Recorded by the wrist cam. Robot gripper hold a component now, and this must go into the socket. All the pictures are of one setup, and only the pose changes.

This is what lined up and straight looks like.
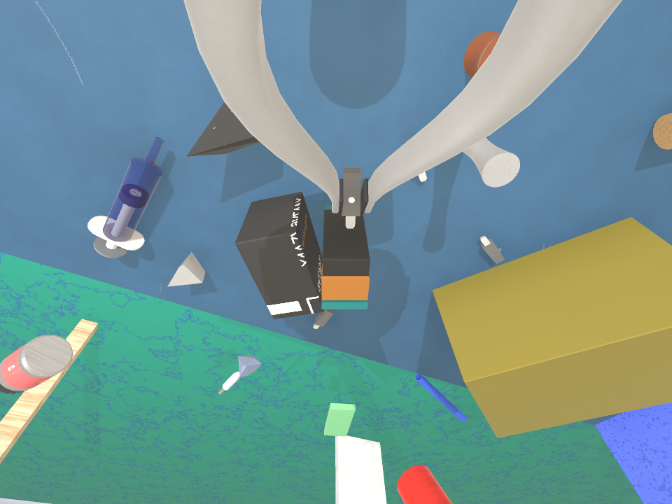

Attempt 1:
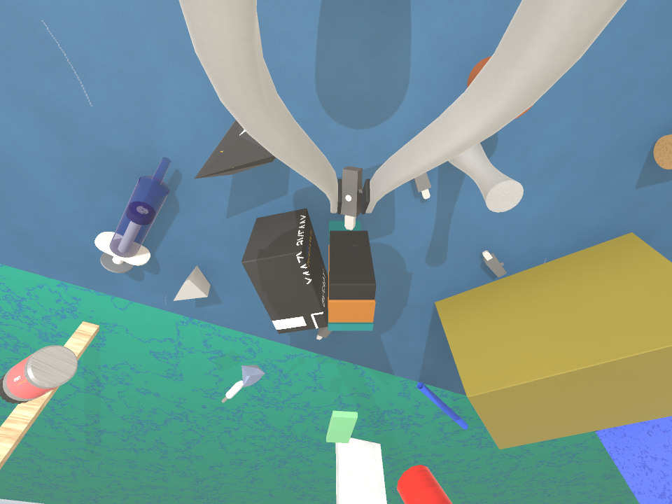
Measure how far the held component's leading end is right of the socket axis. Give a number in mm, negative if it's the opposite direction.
-3.4
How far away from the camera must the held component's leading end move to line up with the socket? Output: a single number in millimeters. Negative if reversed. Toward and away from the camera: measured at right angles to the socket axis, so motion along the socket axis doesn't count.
-3.0
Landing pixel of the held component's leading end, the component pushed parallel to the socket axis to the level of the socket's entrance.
[349, 247]
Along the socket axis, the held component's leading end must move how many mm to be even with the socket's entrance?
11.2 mm

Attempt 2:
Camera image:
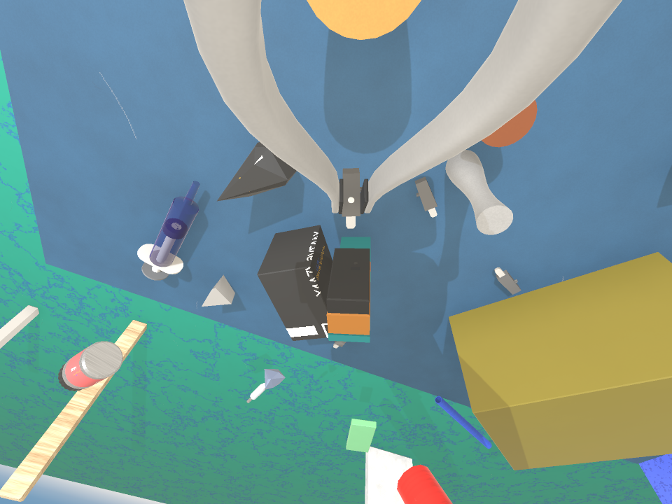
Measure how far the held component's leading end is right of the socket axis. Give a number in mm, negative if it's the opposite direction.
-2.1
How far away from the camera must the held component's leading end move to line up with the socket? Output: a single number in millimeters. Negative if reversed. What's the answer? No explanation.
0.6
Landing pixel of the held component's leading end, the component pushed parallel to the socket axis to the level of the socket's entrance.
[351, 269]
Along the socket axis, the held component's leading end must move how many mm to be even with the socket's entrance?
26.5 mm

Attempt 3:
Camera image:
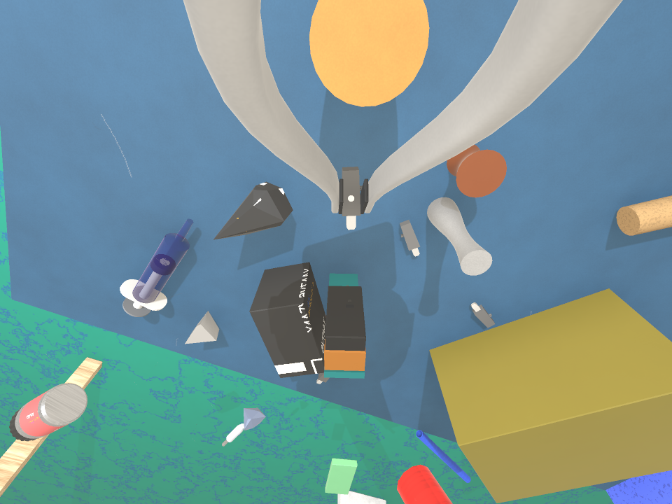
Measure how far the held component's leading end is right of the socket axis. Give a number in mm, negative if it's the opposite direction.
-1.0
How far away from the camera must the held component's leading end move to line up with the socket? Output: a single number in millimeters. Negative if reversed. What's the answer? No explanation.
1.1
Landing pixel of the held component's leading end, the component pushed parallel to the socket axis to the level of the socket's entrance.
[348, 307]
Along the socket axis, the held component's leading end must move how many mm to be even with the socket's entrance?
49.6 mm

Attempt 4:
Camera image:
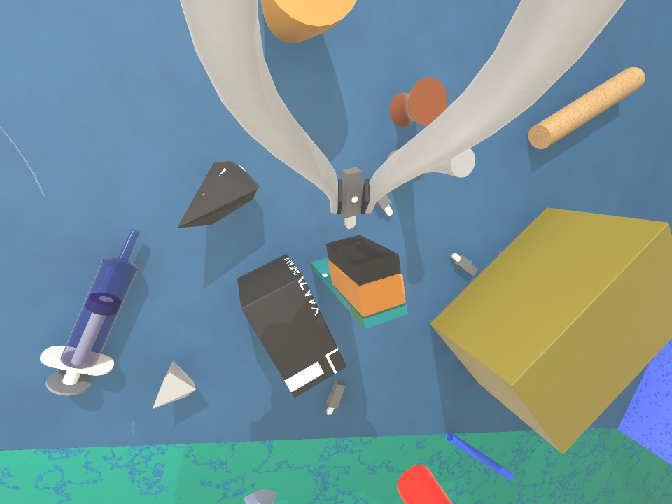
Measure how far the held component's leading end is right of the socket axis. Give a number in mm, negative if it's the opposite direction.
-4.2
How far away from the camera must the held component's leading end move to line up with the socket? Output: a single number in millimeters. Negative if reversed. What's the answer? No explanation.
2.5
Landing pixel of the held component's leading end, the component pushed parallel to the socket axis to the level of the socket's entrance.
[353, 248]
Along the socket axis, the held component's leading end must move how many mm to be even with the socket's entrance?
10.7 mm

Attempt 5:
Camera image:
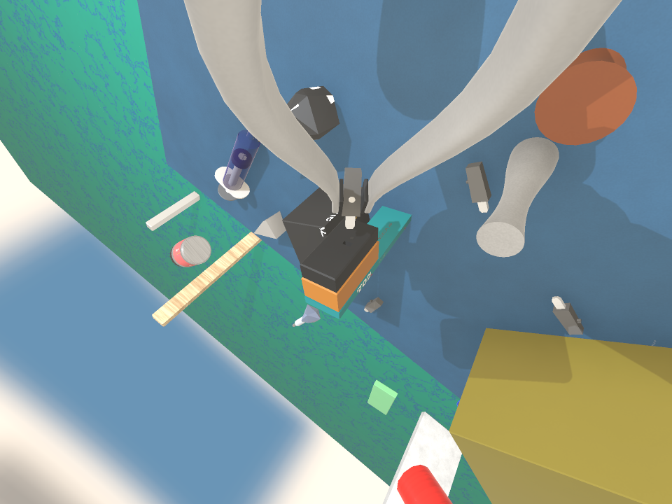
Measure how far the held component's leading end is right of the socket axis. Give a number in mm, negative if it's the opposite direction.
1.4
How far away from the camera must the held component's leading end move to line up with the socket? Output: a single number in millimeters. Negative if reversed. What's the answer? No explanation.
0.9
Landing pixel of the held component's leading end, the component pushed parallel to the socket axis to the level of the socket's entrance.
[350, 244]
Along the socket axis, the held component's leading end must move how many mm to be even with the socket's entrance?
11.1 mm

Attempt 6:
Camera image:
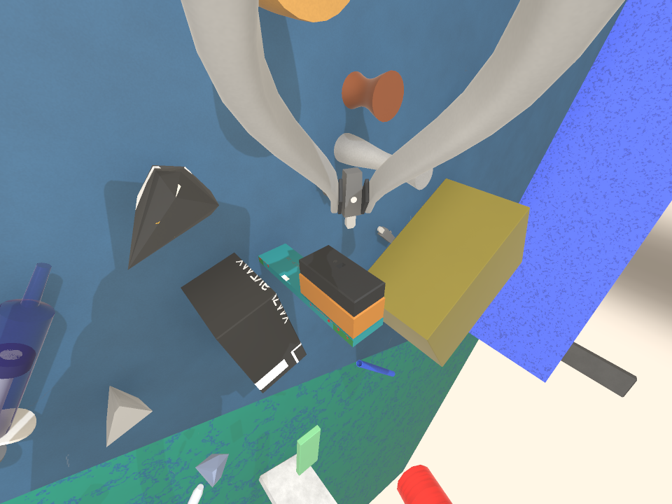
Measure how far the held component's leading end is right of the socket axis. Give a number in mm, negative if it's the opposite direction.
4.3
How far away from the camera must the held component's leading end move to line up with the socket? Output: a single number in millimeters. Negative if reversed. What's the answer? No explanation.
-4.3
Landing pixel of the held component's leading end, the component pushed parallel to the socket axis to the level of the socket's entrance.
[349, 260]
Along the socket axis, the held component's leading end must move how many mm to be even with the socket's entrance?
20.4 mm

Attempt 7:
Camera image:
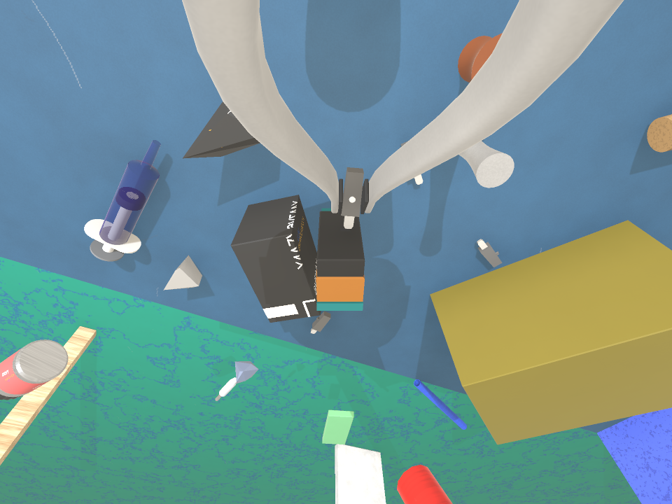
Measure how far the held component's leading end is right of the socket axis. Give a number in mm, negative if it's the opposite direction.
1.3
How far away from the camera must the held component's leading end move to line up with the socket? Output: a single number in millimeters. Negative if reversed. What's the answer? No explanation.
-0.1
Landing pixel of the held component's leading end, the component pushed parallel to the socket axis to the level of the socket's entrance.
[347, 229]
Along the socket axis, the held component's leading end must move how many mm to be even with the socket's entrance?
1.1 mm
